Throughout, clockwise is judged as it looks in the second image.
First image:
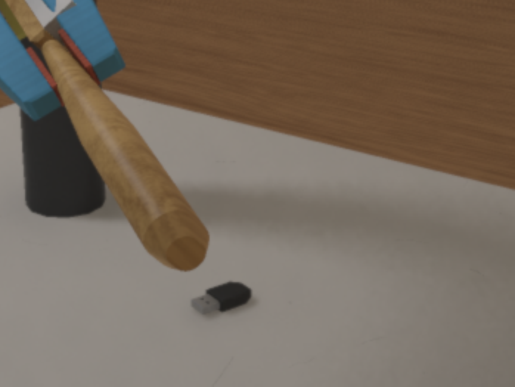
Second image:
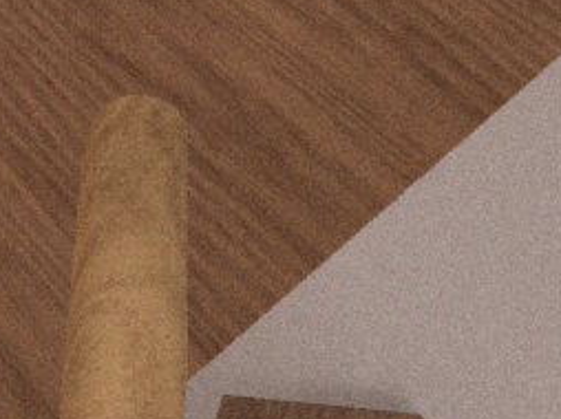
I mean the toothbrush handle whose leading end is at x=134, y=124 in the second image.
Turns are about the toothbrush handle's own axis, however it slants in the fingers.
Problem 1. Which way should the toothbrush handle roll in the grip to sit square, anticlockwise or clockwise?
Anticlockwise
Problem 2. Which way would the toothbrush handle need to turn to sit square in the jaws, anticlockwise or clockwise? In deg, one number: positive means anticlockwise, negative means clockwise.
17
